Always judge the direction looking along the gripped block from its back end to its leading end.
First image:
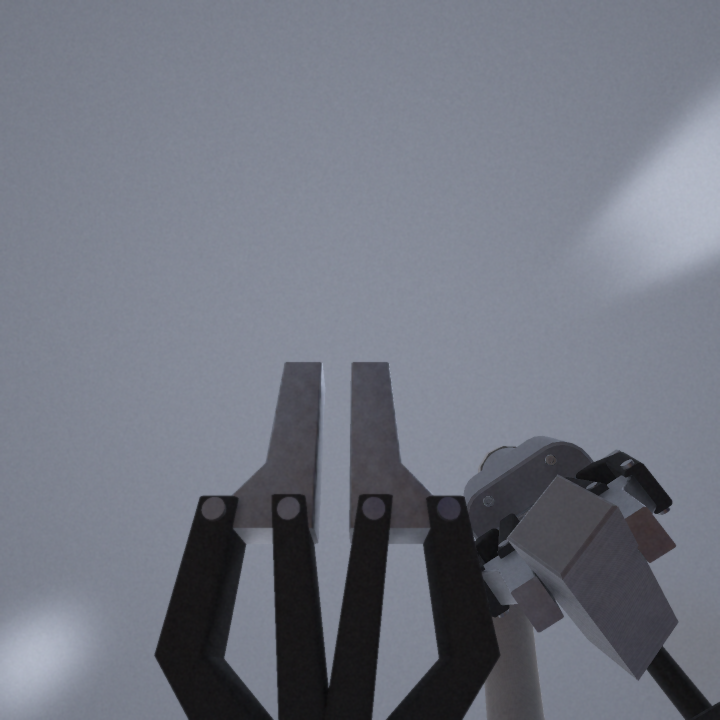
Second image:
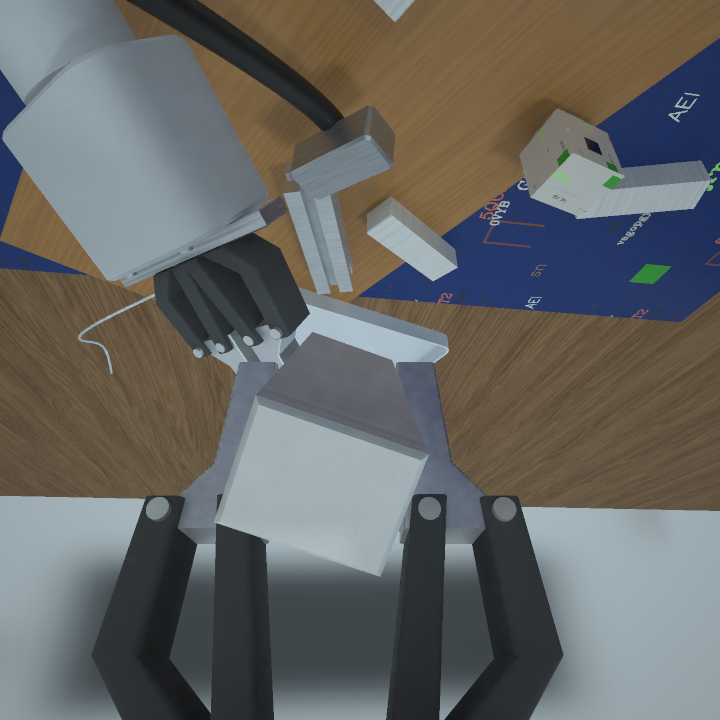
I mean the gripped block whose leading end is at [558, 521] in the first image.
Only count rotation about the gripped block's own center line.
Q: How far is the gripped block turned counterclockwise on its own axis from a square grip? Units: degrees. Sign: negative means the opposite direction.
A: -20
